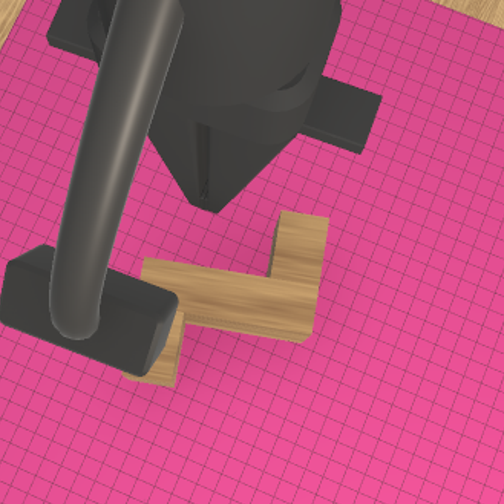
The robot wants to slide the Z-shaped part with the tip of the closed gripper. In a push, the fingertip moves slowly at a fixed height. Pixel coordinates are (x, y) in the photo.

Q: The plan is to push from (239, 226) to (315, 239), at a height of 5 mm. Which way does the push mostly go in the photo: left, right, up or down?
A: right

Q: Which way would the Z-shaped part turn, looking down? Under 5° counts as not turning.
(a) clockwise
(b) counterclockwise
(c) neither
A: a
